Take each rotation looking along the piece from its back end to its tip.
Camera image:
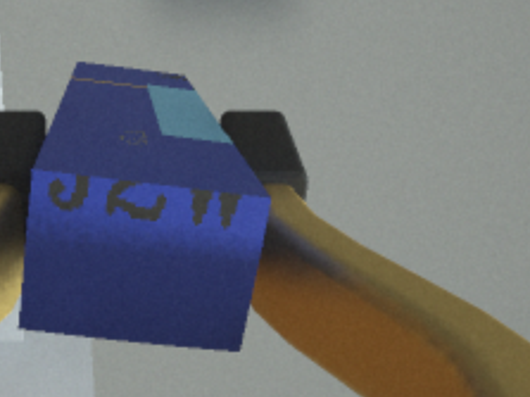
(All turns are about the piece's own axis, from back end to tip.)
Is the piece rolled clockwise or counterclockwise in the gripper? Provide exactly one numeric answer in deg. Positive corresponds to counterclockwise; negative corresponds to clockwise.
-8
